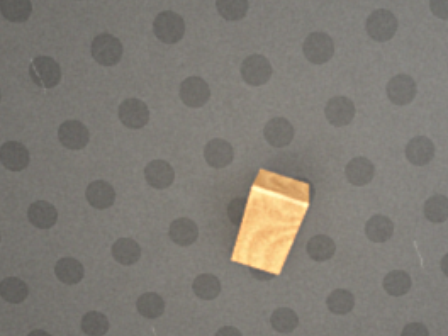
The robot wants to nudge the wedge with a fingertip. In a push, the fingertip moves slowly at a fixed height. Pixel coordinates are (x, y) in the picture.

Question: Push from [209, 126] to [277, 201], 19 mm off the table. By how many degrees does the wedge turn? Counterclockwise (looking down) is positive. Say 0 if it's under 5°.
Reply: -30
